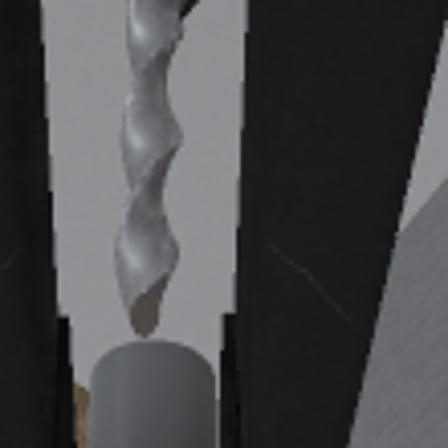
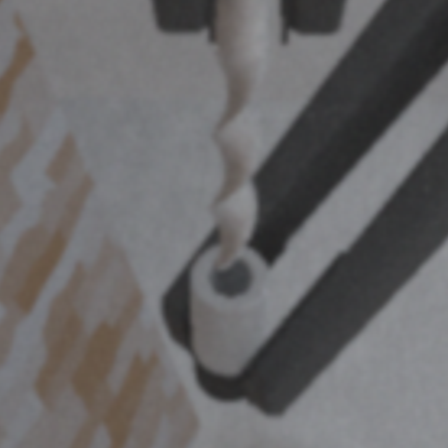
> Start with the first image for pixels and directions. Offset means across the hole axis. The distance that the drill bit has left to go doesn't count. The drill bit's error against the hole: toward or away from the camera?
Away

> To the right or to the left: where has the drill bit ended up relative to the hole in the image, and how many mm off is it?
To the left, 0.9 mm

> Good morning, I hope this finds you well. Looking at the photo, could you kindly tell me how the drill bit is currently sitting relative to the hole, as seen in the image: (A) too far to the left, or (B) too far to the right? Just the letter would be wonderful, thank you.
A

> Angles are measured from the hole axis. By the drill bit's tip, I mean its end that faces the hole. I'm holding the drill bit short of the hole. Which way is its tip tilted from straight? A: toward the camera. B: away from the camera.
B

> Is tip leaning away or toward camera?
away

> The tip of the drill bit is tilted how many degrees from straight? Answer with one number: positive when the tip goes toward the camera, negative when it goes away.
-2°
